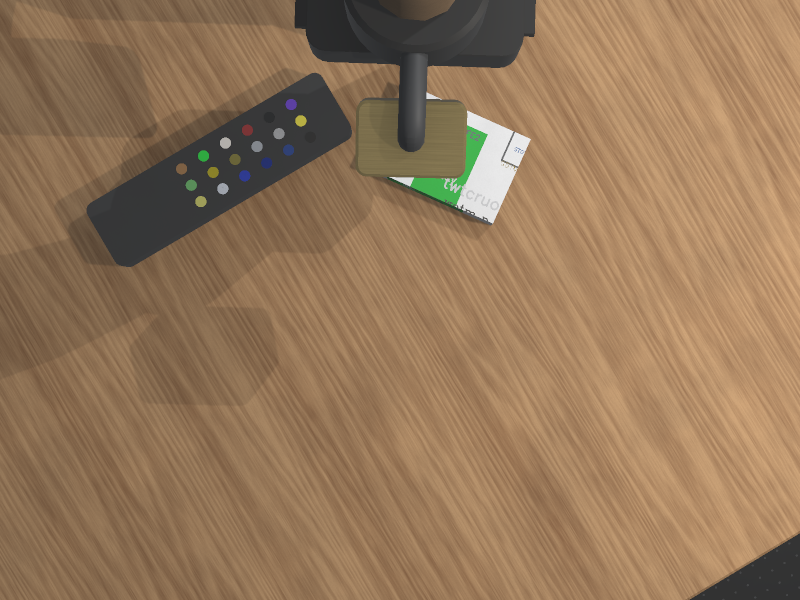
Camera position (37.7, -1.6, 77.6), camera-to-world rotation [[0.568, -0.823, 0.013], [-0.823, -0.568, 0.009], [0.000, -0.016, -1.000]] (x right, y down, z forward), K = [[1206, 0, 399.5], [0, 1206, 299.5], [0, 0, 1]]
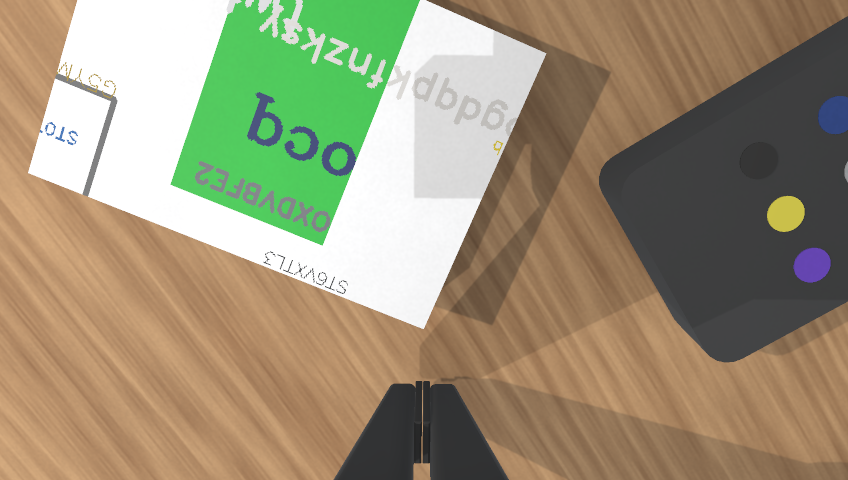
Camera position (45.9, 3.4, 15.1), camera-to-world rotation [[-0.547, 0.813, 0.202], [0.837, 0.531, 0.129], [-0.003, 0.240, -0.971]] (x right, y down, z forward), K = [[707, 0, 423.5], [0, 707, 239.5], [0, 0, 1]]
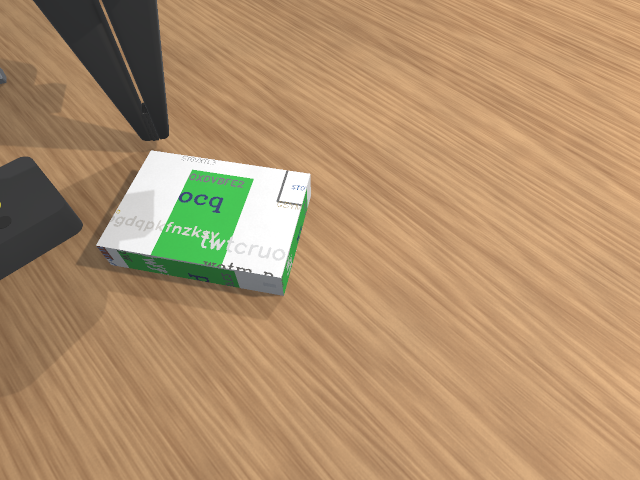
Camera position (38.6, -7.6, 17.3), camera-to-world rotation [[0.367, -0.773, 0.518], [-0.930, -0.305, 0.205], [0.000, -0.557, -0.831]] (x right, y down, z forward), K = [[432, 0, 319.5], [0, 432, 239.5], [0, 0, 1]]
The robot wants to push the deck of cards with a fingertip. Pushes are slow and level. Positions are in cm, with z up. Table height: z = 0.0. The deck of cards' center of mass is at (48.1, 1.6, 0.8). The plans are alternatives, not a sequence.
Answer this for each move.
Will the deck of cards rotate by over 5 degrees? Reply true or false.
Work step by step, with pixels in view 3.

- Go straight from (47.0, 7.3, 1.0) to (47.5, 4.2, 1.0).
Center of mass: (213, 218)
Path: (96, 198) to (157, 210)
Looking along the push, its line passes 0.2 cm right of the center of mass.
That leaves almost no lever to turn it.
Answer: false

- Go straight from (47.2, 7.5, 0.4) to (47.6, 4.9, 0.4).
Center of mass: (213, 218)
Path: (102, 201) to (151, 210)
The line of the push goes through the center of mass.
That leaves almost no lever to turn it.
Answer: false
